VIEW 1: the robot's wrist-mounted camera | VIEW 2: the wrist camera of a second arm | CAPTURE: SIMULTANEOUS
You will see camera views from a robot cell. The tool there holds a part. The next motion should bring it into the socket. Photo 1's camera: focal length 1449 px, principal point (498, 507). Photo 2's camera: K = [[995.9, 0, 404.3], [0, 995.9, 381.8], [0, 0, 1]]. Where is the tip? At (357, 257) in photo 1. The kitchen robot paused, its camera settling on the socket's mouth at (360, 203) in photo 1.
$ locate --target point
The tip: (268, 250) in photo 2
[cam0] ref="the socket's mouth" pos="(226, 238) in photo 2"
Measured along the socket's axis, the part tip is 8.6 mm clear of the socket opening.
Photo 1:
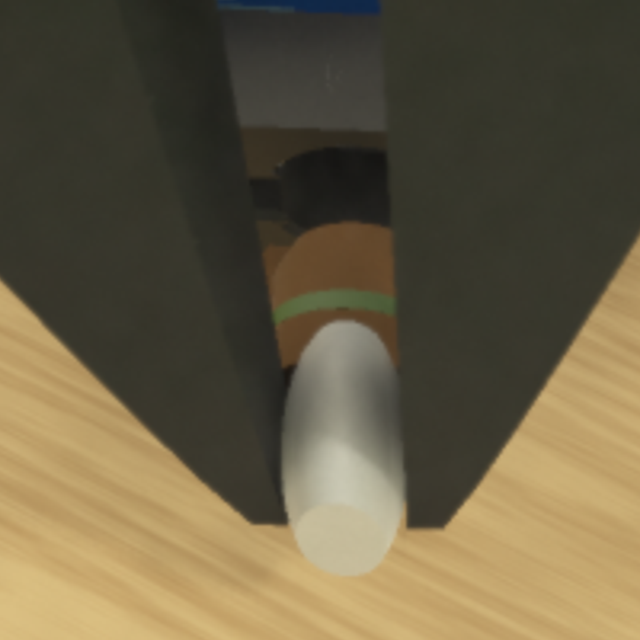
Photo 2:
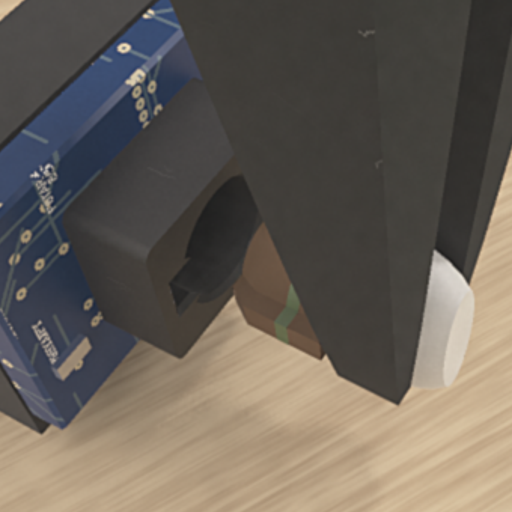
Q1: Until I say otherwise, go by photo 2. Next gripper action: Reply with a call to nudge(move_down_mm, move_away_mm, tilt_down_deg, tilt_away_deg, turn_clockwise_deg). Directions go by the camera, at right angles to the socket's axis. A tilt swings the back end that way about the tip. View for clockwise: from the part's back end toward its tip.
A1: nudge(1.2, 1.7, 0, 0, 0)
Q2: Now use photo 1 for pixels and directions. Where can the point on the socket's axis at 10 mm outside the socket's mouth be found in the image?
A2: (356, 276)
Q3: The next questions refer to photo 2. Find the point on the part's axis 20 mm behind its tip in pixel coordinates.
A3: (374, 301)
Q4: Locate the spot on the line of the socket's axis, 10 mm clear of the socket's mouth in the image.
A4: (276, 262)
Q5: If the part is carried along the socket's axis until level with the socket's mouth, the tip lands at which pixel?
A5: (225, 230)
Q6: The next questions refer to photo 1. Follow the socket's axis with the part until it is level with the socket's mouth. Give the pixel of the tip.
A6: (361, 194)
